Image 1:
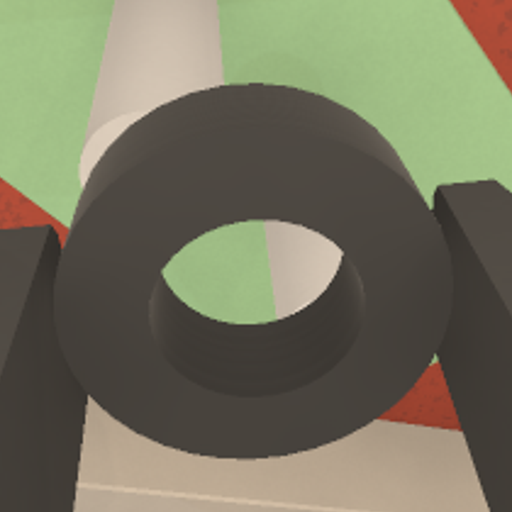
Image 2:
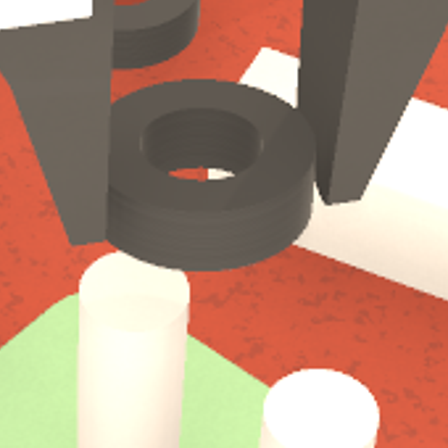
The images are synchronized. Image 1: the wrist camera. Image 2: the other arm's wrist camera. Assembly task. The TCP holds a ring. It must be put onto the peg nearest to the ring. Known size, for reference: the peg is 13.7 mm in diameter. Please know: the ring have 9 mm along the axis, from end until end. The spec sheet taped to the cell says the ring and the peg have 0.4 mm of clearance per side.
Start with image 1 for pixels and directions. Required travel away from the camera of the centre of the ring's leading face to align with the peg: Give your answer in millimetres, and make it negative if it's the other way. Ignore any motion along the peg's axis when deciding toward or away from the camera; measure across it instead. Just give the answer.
2
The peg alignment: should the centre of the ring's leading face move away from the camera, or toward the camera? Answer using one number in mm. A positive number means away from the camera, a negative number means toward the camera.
2
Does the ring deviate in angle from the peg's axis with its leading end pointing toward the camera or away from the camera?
away
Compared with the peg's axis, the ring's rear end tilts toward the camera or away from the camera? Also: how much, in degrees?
toward, 9°
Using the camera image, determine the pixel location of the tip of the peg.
[156, 176]
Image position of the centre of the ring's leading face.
[251, 248]
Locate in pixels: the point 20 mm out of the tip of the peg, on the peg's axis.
[146, 335]
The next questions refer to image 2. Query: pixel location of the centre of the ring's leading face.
[200, 203]
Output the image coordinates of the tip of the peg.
[134, 290]
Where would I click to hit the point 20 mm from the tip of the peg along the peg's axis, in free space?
[139, 174]
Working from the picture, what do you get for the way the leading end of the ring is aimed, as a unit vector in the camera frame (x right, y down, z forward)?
[0.00, 0.73, 0.68]
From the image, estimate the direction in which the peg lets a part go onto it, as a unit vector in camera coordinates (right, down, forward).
[-0.03, 0.62, 0.78]
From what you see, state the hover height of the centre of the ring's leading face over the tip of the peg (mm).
13 mm
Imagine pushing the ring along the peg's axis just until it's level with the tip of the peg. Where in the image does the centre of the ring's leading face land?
[195, 275]
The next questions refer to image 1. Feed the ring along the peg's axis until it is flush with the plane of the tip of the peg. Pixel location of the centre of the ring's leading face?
[242, 160]
